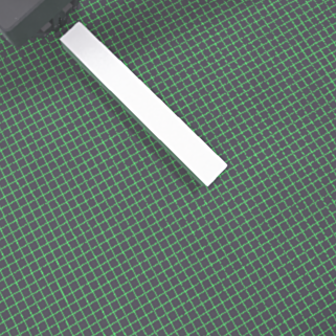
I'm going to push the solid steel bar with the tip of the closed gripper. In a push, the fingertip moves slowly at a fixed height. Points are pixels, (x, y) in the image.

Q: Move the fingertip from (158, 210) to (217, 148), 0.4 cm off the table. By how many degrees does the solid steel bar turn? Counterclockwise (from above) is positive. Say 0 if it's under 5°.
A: 28
